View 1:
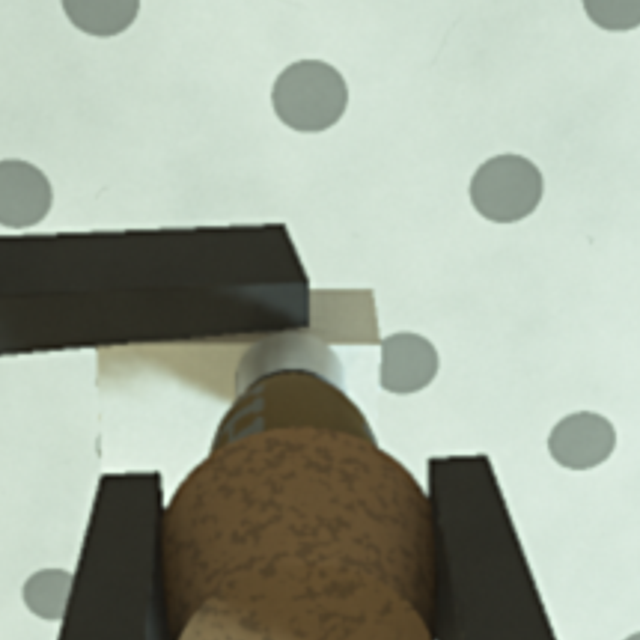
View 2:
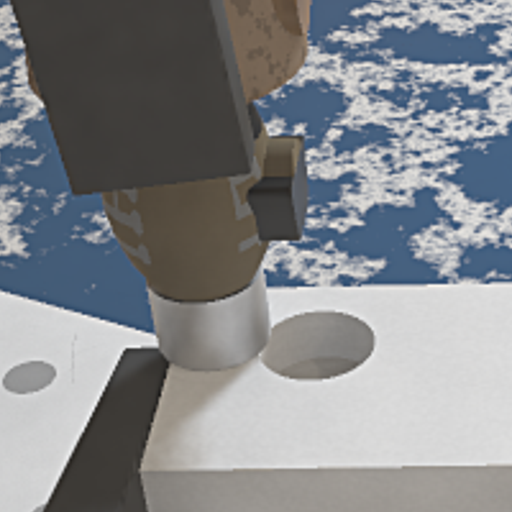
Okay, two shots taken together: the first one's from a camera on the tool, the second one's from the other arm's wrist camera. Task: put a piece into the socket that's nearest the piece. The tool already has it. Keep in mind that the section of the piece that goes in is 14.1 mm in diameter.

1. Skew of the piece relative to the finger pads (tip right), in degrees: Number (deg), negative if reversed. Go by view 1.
0

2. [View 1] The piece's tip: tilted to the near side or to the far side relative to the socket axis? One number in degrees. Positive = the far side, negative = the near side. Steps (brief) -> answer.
If it were straight, the piece would be seen about 29° from end-on
It's seen about 29° from end-on
Its tail end leans 29 - 29 = 0°
Final answer: 0

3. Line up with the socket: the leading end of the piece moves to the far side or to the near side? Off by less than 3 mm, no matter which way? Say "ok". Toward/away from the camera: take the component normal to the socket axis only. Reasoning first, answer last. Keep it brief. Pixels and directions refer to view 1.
View 1: tip at [289, 378], socket at [277, 463]
View 2: tip at [215, 339], socket at [316, 344]
Let g be the gap along the axis, d the offset away from view 1's camera, and s the offset to the right in view 1
s ≈ 2.0 mm
In view 1 it looks -10.8 mm out along the axis: 0.52 g + 0.85 d - 0.01 s = -10.8
In view 2 it looks 2.1 mm out along the axis: 0.81 g - 0.07 d + 0.58 s = 2.1
Solving: g = 0.1 mm, d = -12.7 mm
Final answer: far side
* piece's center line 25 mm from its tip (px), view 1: [295, 482]
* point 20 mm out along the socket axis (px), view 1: [280, 548]
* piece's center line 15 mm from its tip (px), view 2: [199, 237]
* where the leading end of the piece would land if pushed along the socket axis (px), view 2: [215, 340]
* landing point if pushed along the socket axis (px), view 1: [289, 378]
